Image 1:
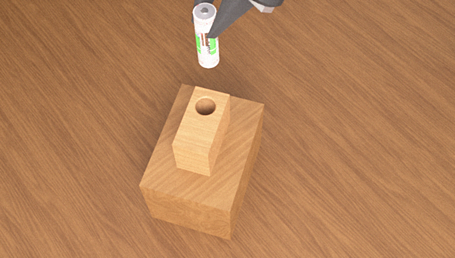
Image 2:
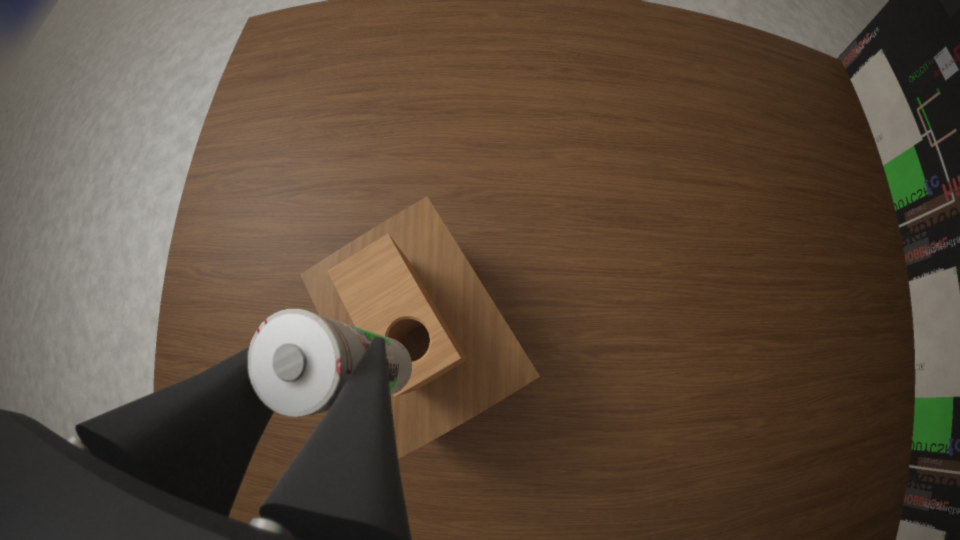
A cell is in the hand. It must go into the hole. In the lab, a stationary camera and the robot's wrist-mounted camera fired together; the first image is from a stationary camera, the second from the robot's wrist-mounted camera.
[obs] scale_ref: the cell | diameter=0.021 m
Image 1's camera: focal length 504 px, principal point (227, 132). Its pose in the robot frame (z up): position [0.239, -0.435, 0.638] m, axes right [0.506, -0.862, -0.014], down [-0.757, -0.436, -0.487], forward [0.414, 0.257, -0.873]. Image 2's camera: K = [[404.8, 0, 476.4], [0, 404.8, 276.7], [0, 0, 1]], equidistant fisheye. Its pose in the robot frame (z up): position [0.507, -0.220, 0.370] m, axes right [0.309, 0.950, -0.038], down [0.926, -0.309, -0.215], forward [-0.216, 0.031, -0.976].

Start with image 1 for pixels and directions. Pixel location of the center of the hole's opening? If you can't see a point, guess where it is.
(205, 105)

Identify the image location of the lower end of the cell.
(208, 59)

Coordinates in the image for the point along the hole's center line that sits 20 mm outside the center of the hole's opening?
(204, 96)

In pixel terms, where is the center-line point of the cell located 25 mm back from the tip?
(207, 43)

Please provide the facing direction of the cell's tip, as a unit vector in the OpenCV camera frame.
[0.02, 0.49, 0.87]

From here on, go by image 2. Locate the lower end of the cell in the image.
(383, 366)

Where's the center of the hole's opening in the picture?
(407, 340)

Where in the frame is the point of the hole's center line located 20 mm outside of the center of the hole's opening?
(399, 337)

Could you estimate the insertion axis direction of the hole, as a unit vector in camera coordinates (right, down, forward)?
[0.04, 0.21, 0.98]

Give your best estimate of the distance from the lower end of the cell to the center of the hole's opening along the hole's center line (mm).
66.7 mm

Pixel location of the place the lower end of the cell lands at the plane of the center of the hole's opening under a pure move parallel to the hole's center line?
(417, 366)

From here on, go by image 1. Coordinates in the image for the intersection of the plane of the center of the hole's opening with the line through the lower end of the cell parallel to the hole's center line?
(211, 96)

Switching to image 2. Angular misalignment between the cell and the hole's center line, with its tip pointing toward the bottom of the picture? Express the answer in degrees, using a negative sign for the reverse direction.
0

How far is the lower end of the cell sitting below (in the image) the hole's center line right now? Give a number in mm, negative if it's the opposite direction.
13.6
